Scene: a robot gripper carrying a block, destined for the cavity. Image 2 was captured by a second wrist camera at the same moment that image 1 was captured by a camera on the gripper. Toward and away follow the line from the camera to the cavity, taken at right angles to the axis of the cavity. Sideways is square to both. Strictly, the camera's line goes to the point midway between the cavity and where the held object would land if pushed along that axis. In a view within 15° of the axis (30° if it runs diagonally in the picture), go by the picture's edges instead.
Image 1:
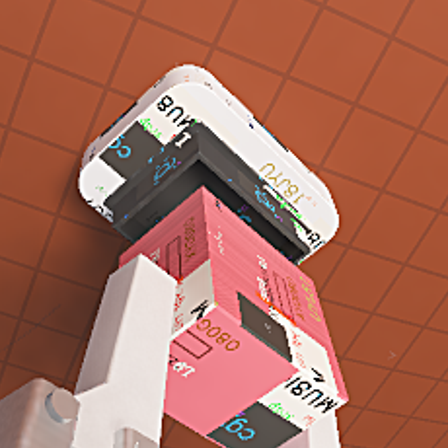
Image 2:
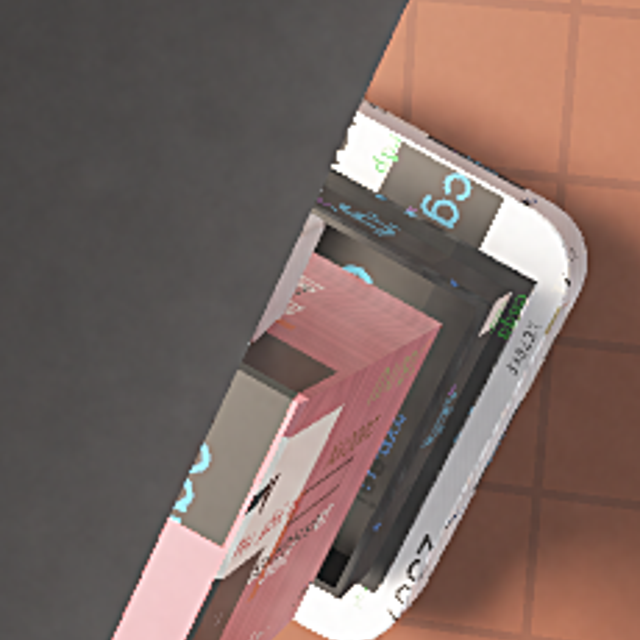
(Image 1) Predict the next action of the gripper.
It's lined up and straight, so guide it straight in.
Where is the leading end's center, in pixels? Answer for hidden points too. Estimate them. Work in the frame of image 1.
(218,268)
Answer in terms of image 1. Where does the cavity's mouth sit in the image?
(214,241)
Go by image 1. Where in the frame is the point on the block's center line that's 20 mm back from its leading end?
(225,325)
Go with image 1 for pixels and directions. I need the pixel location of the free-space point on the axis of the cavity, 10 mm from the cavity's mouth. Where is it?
(217,265)
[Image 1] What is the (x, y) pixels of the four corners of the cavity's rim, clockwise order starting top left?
(119,228), (198,158), (305,253), (228,313)
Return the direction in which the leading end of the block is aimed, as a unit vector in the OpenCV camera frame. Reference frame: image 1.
[-0.16, -0.42, 0.89]
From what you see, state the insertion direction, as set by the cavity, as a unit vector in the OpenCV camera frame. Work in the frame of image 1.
[-0.16, -0.42, 0.89]
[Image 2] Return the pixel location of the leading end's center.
(262,415)
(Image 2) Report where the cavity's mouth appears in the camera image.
(303,395)
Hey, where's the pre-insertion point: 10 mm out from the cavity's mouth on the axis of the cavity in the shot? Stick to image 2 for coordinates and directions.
(270,413)
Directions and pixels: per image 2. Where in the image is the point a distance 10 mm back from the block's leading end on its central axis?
(224,436)
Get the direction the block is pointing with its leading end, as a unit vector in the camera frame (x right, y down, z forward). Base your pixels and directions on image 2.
[0.15, -0.21, 0.97]
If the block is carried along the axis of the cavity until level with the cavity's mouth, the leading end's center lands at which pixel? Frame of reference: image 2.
(300,394)
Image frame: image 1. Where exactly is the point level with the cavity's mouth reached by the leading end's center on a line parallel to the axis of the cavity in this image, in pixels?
(215,240)
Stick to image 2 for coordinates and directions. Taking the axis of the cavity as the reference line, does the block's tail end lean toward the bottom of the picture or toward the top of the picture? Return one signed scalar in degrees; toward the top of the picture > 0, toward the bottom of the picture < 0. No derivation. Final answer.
0
